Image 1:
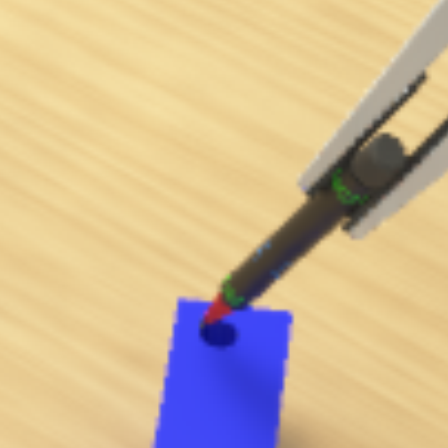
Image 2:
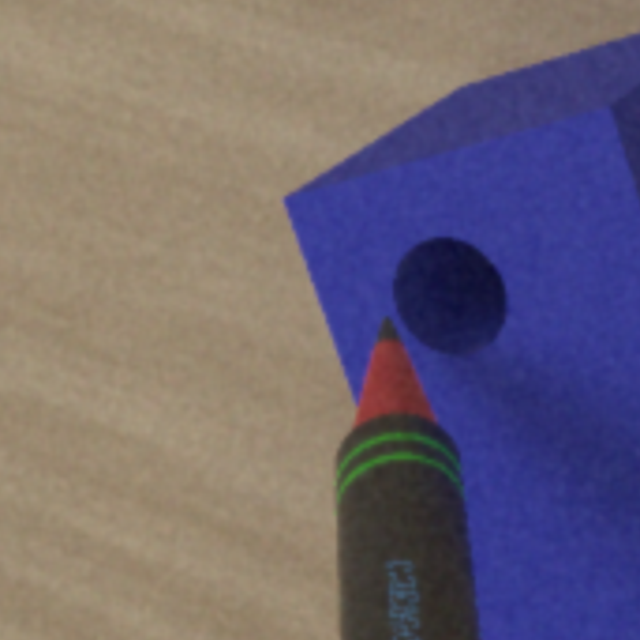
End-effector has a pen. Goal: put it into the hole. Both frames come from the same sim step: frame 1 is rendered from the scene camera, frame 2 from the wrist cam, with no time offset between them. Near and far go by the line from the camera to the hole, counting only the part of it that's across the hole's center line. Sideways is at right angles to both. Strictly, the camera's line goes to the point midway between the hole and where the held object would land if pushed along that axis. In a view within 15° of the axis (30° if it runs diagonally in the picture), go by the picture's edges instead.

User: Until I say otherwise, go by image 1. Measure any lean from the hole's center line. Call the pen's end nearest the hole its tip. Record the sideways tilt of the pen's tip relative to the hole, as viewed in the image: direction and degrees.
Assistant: Left, 21°

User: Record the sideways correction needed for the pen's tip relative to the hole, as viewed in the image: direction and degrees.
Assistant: Right, 21°

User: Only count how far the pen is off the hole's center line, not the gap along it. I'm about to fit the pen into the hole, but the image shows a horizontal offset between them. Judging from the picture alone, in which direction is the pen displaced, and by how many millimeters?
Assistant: Left, 5.3 mm.

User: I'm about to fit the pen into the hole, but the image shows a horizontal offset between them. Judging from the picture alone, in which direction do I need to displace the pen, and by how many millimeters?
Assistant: Right, 5.3 mm.

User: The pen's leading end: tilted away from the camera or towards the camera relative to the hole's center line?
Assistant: Away

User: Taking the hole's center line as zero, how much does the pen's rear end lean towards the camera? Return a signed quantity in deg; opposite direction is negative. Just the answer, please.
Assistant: 19
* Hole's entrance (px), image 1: (219, 333)
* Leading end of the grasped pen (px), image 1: (200, 326)
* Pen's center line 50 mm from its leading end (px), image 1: (282, 250)
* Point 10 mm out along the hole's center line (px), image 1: (222, 306)
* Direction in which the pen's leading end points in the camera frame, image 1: [-0.33, 0.27, 0.90]
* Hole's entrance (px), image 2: (449, 297)
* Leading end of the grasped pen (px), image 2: (387, 321)
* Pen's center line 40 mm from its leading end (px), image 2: (407, 602)
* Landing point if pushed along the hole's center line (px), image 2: (397, 313)
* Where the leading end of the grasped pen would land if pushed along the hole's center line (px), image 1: (199, 332)

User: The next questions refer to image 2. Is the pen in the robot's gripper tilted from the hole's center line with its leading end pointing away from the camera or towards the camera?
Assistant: Away

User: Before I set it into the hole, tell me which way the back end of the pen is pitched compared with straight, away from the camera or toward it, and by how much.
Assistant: Toward the camera by 15°
